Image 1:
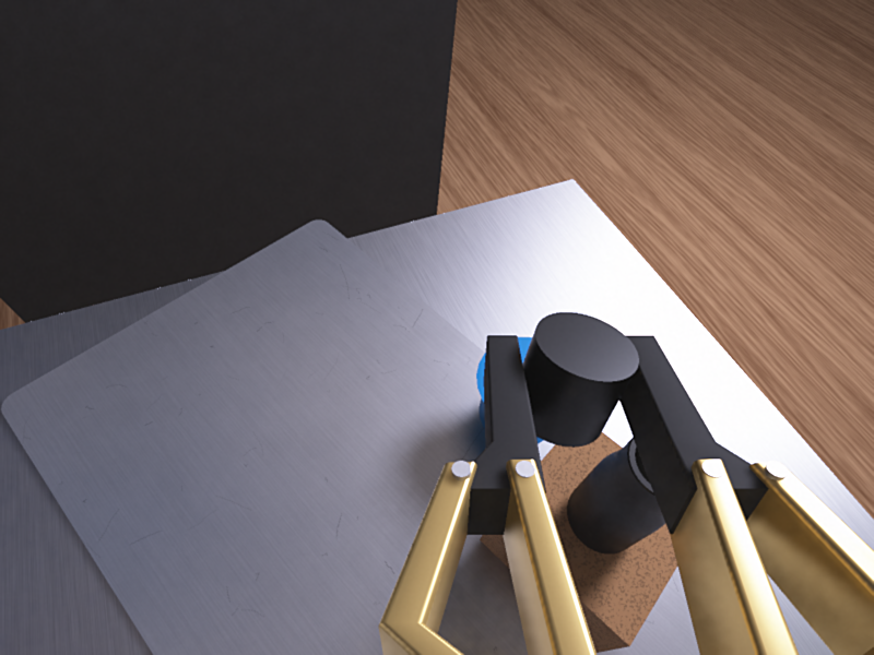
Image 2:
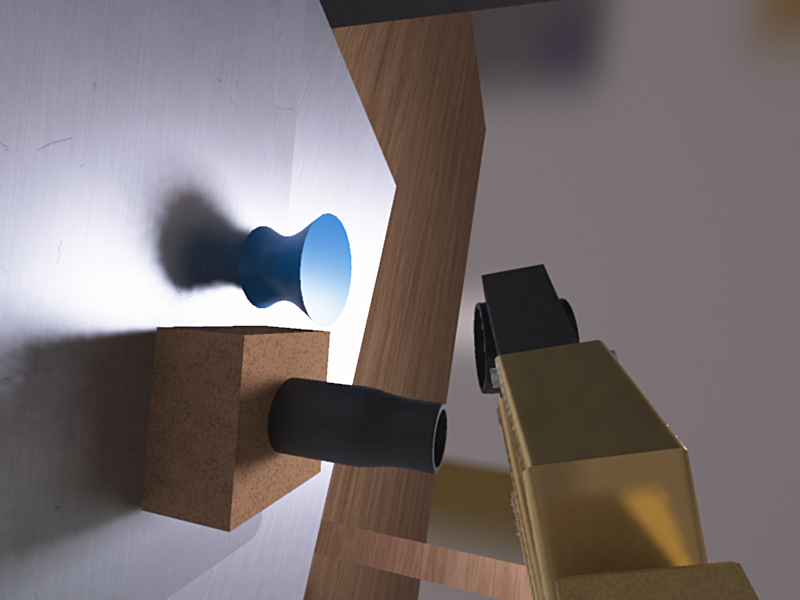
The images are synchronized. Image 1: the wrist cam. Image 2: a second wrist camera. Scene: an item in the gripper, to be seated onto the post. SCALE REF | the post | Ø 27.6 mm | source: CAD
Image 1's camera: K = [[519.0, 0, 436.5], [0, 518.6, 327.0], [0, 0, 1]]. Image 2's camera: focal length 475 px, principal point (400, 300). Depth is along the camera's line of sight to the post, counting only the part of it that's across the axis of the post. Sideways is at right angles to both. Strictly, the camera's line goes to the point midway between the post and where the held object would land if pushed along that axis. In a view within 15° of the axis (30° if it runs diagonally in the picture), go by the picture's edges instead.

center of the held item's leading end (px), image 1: (557, 409)
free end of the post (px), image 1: (666, 462)
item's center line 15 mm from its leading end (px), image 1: (571, 377)
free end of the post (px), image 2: (440, 437)
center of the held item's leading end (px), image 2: (479, 347)
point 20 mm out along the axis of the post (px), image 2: (491, 445)
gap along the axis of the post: 15.6 mm
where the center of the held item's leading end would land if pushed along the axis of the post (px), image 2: (435, 343)
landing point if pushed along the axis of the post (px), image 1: (545, 428)
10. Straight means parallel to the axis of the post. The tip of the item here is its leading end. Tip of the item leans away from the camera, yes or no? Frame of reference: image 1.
No
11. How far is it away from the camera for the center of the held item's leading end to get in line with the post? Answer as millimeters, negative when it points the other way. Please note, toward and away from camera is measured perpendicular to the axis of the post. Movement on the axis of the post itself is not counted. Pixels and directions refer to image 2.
26.6
